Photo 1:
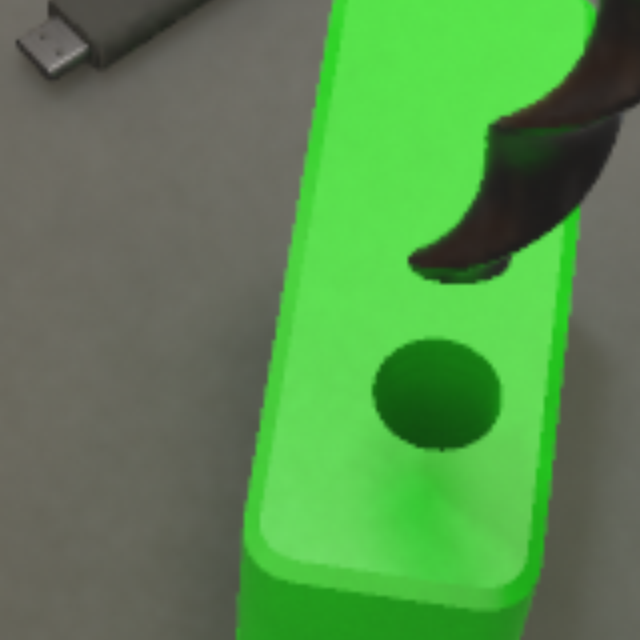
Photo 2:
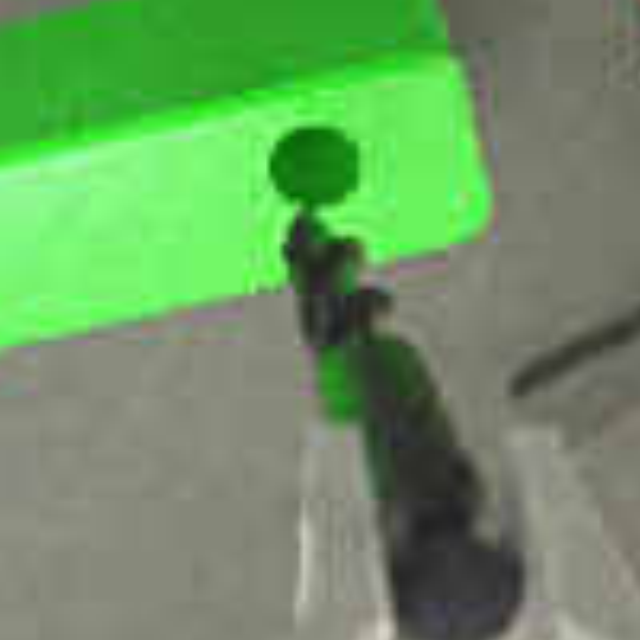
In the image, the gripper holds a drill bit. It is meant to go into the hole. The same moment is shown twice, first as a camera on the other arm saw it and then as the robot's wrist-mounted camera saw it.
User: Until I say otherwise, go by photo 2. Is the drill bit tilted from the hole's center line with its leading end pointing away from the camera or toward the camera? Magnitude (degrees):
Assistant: Away, 14.6 degrees
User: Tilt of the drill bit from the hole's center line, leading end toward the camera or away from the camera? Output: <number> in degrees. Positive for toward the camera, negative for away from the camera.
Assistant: -14.6
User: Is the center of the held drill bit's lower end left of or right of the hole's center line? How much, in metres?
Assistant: Left, 0.0009 m
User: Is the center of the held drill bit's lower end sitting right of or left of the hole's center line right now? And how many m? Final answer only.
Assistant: Left, 0.0009 m
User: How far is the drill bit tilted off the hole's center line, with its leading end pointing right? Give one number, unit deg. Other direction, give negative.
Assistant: -2.8
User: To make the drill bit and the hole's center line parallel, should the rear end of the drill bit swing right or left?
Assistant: Left
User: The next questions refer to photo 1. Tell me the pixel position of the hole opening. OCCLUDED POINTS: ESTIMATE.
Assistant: (437, 393)
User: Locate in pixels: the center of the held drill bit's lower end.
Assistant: (459, 261)
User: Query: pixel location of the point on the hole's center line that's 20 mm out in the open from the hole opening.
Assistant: (457, 289)
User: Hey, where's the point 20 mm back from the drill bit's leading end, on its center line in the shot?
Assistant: (535, 162)
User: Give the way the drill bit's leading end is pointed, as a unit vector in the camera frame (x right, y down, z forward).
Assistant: [-0.26, 0.36, 0.90]
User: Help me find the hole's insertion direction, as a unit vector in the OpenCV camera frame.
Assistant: [-0.03, 0.47, 0.88]
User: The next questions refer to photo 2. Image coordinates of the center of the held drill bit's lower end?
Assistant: (320, 244)
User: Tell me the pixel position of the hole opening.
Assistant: (315, 167)
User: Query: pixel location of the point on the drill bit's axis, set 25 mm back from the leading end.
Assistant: (336, 288)
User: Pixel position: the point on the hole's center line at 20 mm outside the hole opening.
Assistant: (324, 230)
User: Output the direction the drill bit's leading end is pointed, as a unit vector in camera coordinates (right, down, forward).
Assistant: [-0.01, -0.15, 0.99]
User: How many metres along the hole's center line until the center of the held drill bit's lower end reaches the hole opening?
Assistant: 0.0233 m
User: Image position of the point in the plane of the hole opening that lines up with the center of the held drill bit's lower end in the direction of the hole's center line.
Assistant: (308, 170)
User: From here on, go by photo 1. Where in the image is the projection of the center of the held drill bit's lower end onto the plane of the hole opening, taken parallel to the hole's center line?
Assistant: (436, 385)
